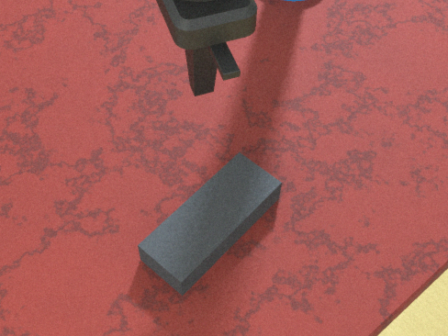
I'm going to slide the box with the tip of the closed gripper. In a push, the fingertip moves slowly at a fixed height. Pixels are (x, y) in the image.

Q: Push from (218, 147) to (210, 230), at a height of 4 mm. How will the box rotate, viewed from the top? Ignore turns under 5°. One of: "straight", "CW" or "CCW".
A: CW
